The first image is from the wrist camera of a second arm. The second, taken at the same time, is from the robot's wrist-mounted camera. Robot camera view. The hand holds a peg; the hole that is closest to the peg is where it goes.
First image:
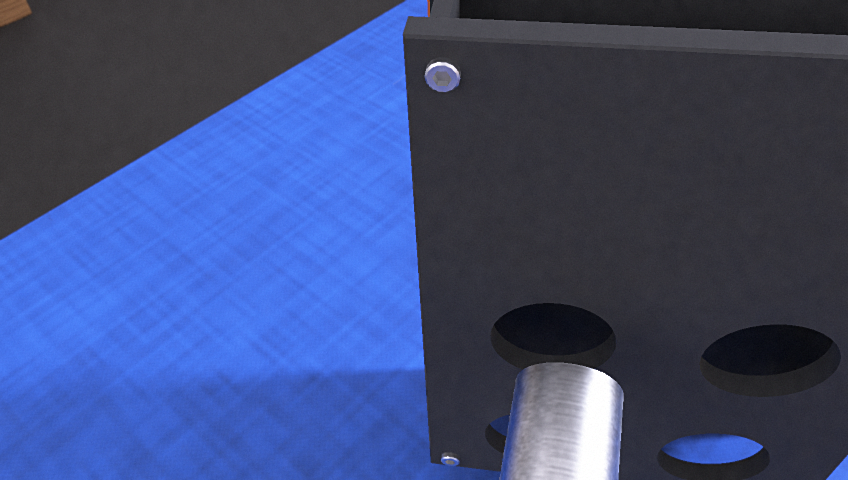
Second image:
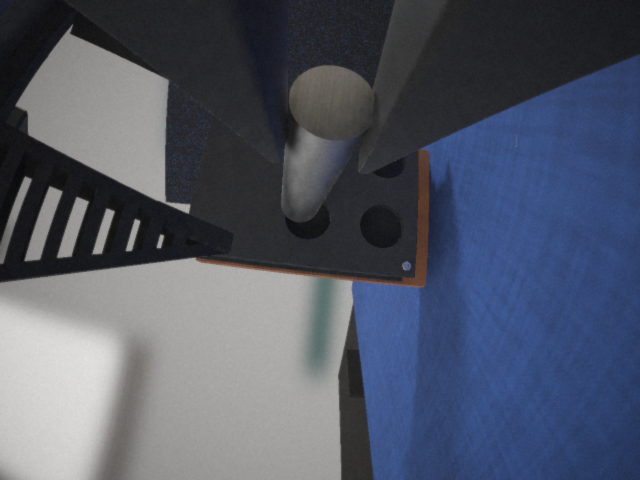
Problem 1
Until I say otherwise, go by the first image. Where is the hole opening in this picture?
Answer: (552, 341)
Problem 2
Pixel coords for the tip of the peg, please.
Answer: (568, 389)
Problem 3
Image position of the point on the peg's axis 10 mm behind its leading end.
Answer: (562, 441)
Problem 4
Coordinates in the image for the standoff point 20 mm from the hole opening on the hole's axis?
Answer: (549, 433)
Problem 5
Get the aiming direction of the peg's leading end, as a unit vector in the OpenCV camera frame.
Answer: [0.22, -0.78, 0.59]
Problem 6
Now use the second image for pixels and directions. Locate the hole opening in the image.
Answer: (307, 217)
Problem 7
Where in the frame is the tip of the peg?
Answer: (300, 203)
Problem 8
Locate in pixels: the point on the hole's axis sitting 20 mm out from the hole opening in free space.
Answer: (308, 205)
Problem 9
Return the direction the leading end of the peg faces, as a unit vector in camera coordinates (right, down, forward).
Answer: [-0.13, 0.11, 0.99]
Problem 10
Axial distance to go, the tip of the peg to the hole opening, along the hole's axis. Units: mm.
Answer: 13 mm
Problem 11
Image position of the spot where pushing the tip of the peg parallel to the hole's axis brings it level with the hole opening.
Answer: (300, 211)
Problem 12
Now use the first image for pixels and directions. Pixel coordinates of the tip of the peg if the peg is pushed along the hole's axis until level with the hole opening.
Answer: (569, 329)
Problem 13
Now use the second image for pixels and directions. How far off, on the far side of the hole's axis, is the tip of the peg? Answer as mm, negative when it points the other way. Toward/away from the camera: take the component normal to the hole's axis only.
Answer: 3
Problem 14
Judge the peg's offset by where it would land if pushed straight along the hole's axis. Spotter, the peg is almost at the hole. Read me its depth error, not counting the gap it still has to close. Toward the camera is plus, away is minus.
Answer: -3 mm
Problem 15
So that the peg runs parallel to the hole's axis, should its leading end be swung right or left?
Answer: Right
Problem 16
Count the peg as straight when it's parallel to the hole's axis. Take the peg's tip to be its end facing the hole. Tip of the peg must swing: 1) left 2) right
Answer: 2
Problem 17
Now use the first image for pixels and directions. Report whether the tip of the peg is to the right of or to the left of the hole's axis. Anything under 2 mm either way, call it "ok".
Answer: Right
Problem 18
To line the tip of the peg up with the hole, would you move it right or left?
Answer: Left
